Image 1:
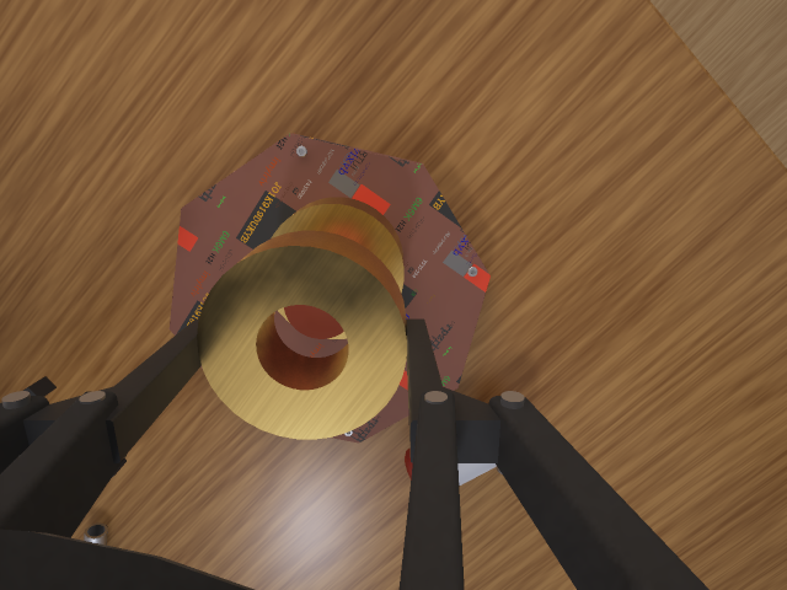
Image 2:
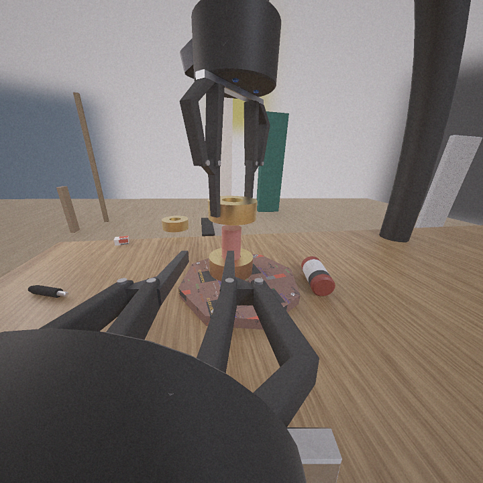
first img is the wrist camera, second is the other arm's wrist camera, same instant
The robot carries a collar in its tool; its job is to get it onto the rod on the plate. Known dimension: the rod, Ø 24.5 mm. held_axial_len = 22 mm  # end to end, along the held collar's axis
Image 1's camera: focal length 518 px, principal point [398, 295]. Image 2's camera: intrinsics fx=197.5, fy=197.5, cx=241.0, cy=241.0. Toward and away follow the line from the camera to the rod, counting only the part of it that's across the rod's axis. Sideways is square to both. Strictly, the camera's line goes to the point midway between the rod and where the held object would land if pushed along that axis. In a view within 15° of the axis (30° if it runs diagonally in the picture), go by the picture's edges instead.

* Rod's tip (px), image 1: [320, 305]
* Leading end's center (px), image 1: [314, 320]
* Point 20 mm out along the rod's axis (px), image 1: [310, 326]
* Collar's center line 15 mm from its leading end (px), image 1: [306, 339]
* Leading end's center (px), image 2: [232, 218]
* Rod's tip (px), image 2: [231, 227]
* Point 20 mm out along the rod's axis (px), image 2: [231, 211]
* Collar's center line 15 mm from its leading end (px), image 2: [232, 205]
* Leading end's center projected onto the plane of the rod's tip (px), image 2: [232, 227]
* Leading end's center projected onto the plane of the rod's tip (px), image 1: [320, 308]
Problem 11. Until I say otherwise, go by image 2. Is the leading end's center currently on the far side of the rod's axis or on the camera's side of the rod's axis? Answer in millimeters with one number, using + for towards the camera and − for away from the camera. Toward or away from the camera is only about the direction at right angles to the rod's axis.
0.6
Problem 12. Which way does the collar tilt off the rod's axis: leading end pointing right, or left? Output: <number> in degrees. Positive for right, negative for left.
0
